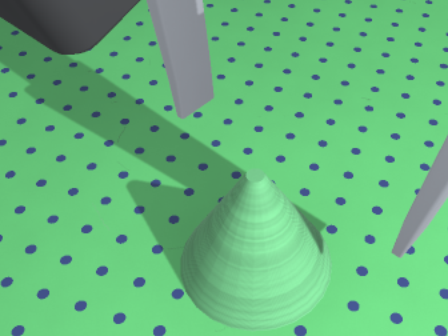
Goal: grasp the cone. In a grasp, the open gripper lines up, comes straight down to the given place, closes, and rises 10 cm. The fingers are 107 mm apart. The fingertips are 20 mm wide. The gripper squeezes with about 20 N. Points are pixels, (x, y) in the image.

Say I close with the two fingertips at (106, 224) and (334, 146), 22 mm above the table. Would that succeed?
No.
